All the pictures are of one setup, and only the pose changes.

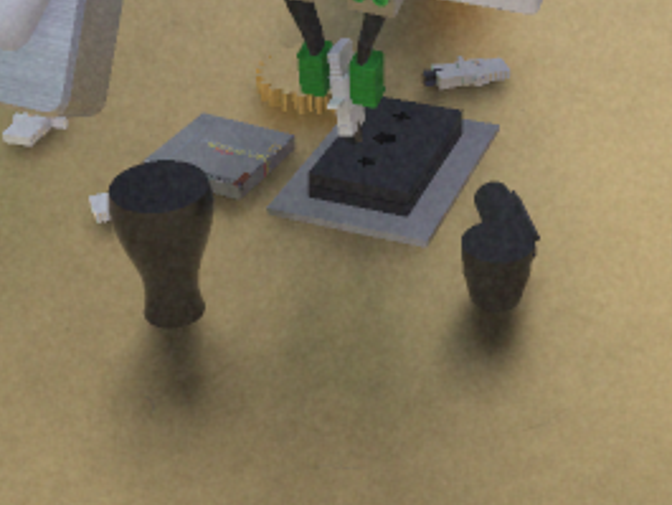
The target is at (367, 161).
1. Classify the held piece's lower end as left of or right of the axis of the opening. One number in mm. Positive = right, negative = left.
-5

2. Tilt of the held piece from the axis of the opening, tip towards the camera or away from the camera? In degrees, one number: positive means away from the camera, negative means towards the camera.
-3

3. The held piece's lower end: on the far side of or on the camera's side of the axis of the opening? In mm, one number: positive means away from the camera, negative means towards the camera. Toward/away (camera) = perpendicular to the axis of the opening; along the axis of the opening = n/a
-6

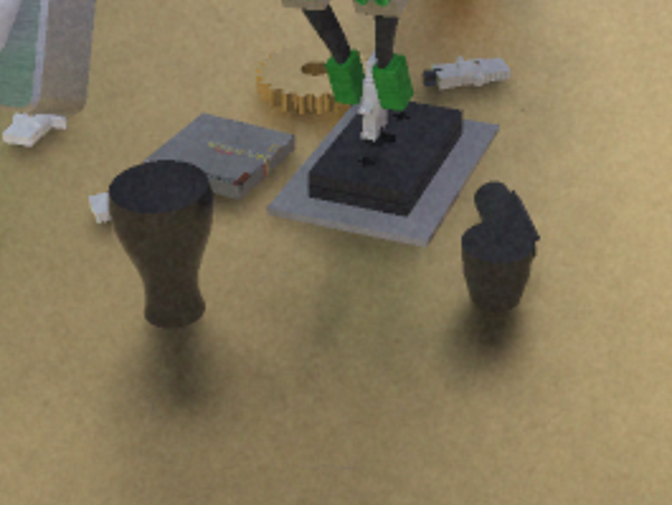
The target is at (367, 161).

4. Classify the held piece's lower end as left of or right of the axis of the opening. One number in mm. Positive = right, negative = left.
3

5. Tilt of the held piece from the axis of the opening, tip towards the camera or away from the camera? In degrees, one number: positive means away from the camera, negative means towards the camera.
1

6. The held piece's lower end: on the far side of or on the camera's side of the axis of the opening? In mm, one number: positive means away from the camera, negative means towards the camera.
10

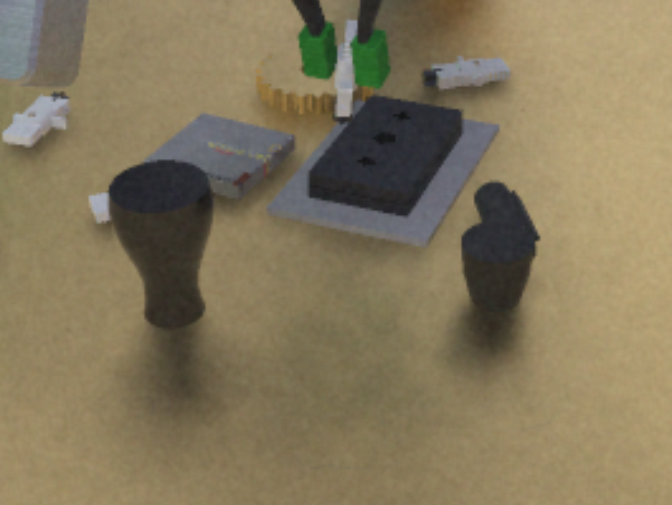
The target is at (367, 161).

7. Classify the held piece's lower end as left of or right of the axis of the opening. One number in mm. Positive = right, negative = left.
-9

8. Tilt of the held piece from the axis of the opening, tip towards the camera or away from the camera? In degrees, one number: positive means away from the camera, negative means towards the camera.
3

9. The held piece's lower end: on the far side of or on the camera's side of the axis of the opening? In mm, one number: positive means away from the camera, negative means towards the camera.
-4

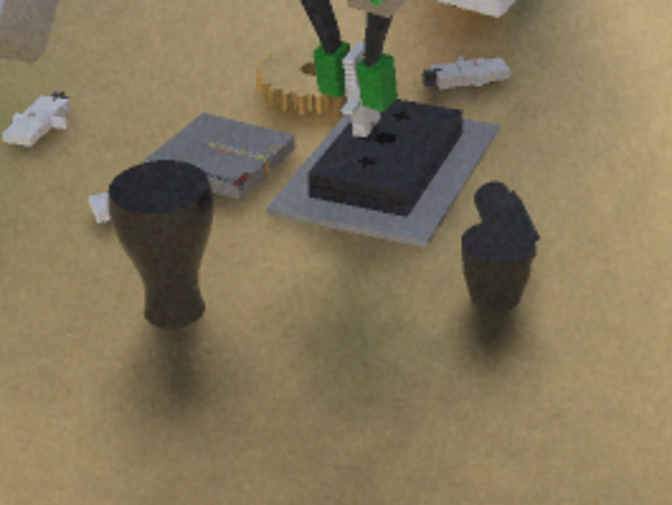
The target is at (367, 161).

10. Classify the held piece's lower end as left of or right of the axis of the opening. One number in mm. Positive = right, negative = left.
1

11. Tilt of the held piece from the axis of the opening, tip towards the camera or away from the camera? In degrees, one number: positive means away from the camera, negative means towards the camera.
4

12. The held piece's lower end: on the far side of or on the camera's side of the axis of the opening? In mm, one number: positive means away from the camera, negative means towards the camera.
1

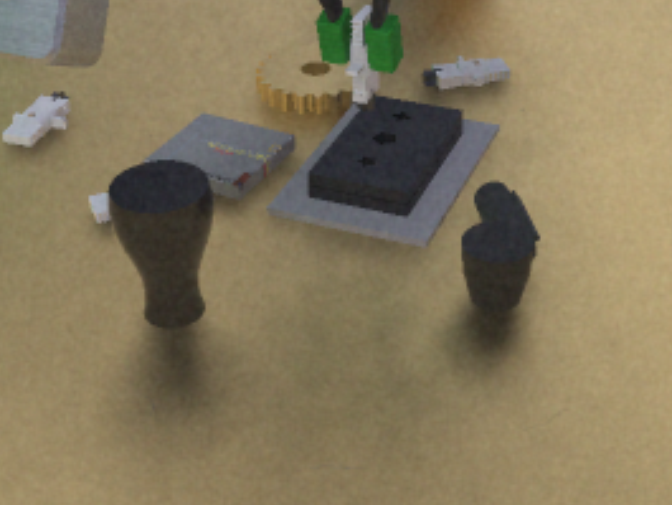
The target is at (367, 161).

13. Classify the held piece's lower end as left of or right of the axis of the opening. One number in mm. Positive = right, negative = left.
0

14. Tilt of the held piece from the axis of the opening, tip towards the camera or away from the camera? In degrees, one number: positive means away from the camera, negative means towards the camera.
0

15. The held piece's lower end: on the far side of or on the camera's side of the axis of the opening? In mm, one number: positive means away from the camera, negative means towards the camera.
0

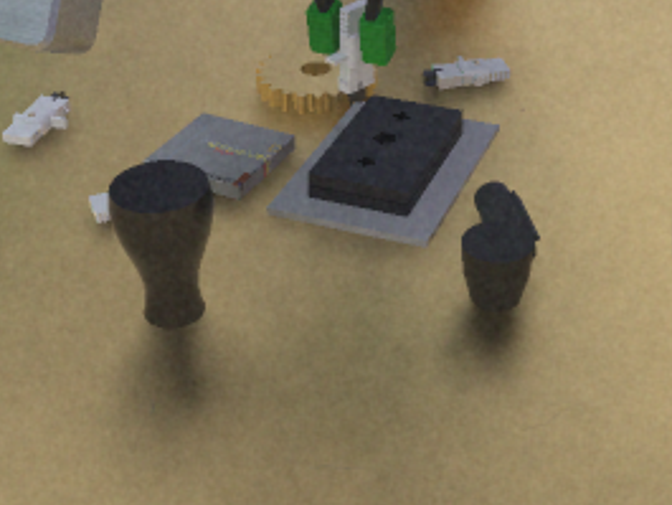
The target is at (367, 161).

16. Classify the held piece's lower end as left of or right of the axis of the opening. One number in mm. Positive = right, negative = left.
-4

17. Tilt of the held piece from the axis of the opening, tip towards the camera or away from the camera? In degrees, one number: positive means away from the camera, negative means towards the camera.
1

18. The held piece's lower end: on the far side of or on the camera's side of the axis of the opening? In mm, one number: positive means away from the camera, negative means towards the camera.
0

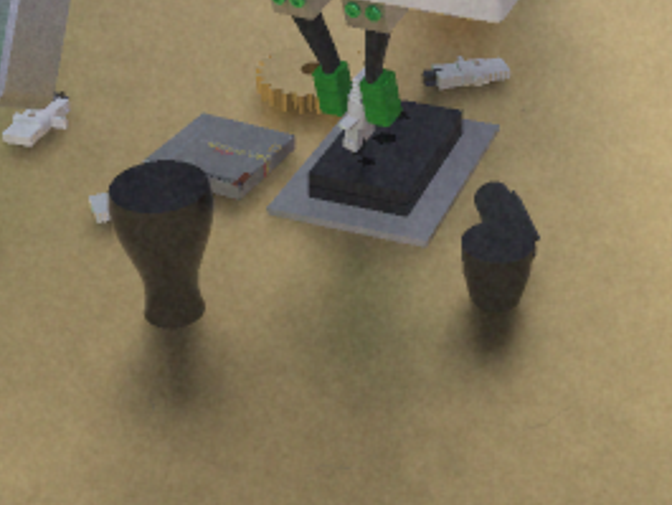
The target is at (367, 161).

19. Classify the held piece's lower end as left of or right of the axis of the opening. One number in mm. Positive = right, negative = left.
-4

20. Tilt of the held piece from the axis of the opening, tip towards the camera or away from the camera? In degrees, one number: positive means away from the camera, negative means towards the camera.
11

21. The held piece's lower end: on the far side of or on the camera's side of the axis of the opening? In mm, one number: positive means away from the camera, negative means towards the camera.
2
